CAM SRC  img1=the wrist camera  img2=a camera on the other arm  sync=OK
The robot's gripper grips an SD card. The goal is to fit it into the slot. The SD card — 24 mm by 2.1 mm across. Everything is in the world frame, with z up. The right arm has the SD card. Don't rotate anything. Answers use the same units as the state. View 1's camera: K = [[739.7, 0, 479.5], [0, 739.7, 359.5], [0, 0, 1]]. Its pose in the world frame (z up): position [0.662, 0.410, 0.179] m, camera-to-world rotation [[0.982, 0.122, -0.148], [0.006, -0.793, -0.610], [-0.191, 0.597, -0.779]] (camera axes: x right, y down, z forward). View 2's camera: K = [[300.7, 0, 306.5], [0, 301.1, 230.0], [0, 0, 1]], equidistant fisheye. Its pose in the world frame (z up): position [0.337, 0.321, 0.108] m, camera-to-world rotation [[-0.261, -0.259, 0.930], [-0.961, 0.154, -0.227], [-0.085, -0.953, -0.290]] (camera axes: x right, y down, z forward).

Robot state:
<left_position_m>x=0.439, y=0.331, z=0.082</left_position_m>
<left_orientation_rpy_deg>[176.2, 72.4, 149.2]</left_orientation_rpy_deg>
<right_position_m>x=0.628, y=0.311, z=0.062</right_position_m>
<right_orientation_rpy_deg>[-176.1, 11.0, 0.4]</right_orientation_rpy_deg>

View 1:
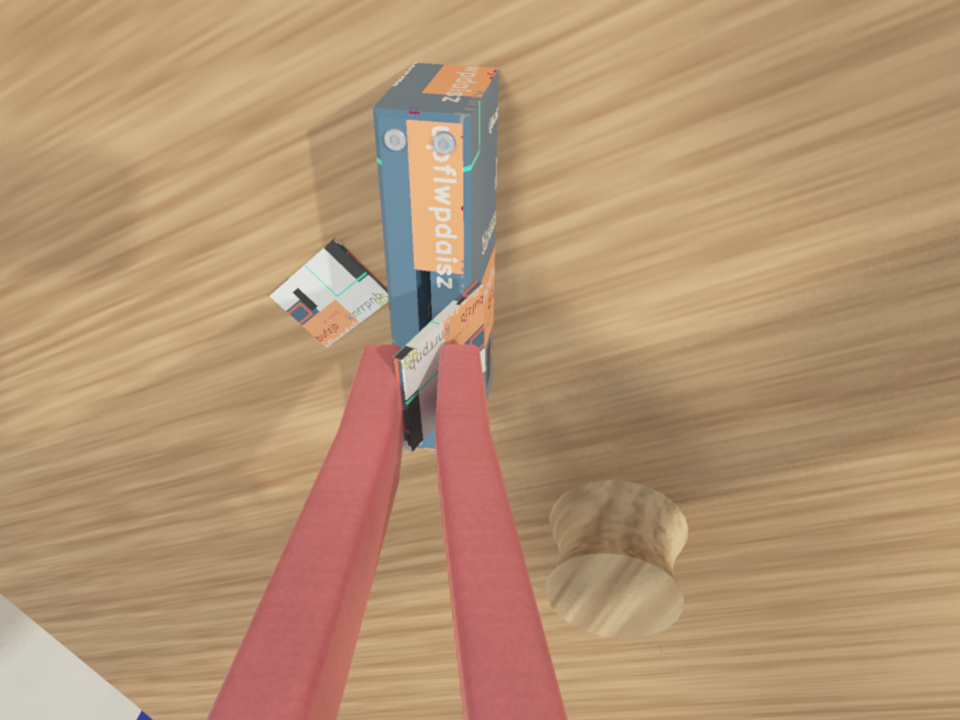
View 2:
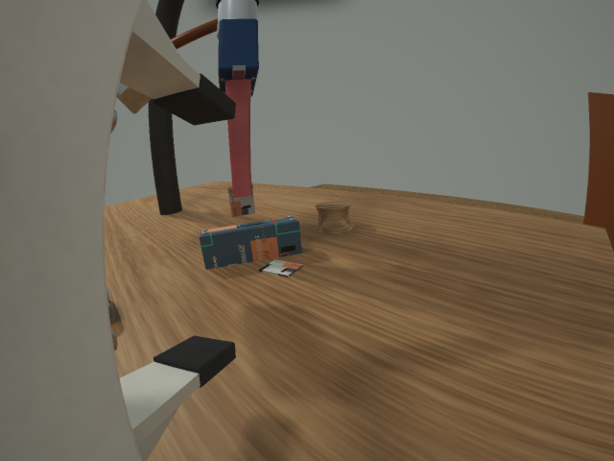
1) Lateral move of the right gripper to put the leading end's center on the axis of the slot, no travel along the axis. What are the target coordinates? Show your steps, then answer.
Now at x=0.628, y=0.311, z=0.062
Move by x=-0.015, y=-0.004, z=0.000
x: 0.628 - 0.015 = 0.613
y: 0.311 - 0.004 = 0.307
z: 0.062 + 0.000 = 0.062
=> x=0.613, y=0.307, z=0.062
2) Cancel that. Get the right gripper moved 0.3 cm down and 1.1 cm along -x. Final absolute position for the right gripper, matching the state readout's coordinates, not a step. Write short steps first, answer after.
Now at x=0.628, y=0.311, z=0.062
Move by x=-0.011, y=0.000, z=-0.003
x: 0.628 - 0.011 = 0.617
y: 0.311 + 0.000 = 0.311
z: 0.062 - 0.003 = 0.059
=> x=0.617, y=0.311, z=0.059
